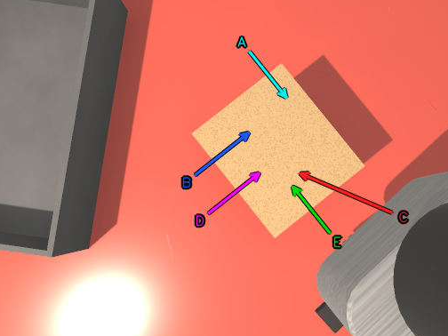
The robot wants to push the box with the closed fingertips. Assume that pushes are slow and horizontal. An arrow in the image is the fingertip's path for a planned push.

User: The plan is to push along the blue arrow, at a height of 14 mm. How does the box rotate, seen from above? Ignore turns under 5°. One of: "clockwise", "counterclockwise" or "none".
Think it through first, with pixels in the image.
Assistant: The push goes from [195, 174] to [248, 133].
In the image, it goes mostly right.
The center of mass is at [274, 157]. Projected to the push's height, it's at [273, 161].
The push's line passes above the center of mass.
Pushing right, above the center of mass, turns it clockwise.
Answer: clockwise
